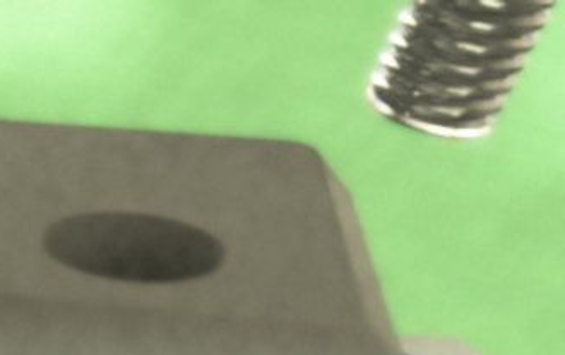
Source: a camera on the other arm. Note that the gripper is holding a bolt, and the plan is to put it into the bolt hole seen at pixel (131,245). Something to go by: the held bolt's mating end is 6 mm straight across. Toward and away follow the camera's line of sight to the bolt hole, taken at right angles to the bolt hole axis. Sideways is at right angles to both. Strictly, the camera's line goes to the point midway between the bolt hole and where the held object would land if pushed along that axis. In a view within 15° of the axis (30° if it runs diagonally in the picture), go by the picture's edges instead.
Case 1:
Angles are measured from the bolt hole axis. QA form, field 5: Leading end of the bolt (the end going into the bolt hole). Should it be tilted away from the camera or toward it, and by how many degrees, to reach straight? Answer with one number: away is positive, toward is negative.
-5.3°
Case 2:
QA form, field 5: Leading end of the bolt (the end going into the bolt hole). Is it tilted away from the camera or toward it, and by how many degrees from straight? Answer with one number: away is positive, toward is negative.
5.3°
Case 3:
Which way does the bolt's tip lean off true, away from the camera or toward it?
Away
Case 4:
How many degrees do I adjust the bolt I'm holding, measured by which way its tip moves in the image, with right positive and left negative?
9.4°
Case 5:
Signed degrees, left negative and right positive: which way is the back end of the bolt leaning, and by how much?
+9.4°
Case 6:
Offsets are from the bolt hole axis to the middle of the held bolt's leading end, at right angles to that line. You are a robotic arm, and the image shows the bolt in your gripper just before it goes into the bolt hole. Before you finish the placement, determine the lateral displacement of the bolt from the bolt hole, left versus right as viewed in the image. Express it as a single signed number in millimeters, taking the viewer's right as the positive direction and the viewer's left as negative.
+10.7 mm
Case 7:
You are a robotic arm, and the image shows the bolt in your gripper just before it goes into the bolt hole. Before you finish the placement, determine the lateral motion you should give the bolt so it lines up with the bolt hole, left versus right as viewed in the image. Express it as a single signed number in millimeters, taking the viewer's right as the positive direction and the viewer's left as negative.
-10.7 mm
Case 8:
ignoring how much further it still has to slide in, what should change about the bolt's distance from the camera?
make it closer
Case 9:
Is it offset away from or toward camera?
Away
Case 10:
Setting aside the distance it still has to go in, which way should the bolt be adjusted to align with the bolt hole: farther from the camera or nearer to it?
Nearer
